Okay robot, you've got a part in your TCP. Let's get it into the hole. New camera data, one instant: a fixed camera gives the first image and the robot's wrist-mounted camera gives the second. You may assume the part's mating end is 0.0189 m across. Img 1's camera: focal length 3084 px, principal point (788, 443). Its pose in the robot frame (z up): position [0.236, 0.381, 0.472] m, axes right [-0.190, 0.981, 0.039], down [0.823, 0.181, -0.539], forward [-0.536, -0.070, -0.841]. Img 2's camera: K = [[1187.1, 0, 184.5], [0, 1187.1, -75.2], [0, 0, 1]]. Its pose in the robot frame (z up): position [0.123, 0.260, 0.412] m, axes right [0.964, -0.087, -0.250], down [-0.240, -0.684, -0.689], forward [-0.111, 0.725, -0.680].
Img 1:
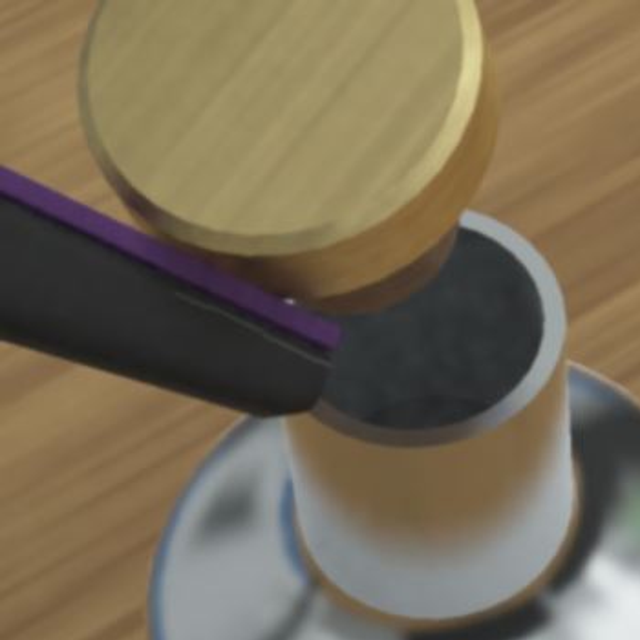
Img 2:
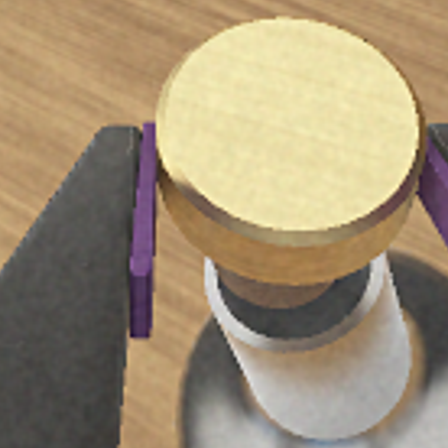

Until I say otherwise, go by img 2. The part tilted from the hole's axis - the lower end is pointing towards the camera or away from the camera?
away

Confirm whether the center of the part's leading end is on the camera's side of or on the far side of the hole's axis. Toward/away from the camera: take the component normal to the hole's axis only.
camera's side

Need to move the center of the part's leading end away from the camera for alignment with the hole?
yes

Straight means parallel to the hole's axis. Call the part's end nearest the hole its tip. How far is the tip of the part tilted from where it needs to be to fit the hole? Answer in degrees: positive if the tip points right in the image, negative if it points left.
-13.5°

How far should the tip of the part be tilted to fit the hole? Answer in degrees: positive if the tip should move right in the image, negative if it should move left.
+13.5°
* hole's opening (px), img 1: (416, 322)
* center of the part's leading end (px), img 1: (355, 216)
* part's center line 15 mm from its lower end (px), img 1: (310, 127)
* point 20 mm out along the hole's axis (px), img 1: (398, 158)
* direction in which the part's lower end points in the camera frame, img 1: [0.07, 0.33, 0.94]
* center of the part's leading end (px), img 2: (276, 244)
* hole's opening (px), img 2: (293, 264)
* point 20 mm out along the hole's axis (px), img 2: (258, 175)
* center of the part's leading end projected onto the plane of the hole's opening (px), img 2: (295, 293)
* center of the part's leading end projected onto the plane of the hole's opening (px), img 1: (367, 310)

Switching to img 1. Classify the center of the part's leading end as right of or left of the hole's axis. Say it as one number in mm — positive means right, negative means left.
-3.5

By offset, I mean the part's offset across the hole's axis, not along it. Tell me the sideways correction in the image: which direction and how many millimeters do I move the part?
Right, 3.5 mm
